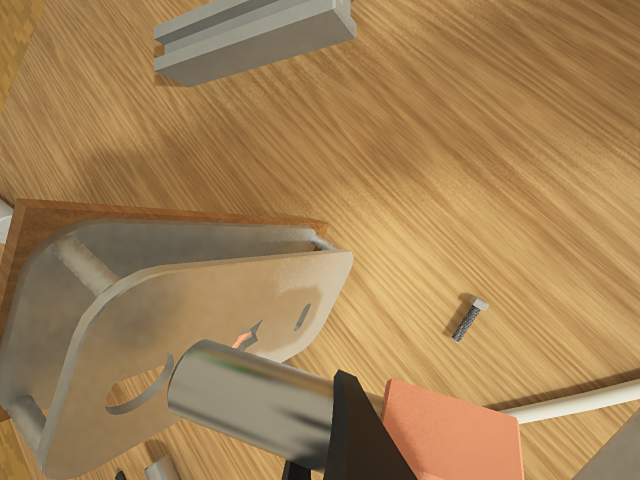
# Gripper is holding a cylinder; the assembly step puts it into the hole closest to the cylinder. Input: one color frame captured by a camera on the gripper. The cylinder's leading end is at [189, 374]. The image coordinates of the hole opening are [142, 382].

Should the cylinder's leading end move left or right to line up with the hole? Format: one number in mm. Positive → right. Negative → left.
-7.6

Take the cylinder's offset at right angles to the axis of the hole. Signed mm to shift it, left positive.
7.6 mm

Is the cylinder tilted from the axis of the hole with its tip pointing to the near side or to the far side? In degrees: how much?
2.2 degrees to the far side

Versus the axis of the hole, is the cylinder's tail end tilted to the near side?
Yes

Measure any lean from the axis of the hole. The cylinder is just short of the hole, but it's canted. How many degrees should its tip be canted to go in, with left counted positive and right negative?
-19.3°

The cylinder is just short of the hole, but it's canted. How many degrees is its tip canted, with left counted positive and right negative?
+19.3°

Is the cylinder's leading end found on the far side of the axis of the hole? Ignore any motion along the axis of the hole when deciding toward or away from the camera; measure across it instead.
No

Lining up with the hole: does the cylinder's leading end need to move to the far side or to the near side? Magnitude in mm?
6.4 mm to the far side

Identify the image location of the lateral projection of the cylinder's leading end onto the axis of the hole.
[169, 412]

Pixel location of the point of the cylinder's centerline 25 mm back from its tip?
[295, 412]

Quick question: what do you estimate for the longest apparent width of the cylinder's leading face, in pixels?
71

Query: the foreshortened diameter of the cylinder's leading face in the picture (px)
29

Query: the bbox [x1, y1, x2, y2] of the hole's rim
[105, 351, 174, 414]

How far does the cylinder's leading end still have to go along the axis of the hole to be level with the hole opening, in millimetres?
10.3 mm

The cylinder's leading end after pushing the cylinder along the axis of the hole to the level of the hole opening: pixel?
[160, 346]

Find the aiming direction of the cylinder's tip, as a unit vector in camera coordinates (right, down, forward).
[-0.95, -0.22, 0.24]

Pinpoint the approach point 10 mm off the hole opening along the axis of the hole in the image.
[168, 411]

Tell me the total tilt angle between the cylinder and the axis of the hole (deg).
19.4
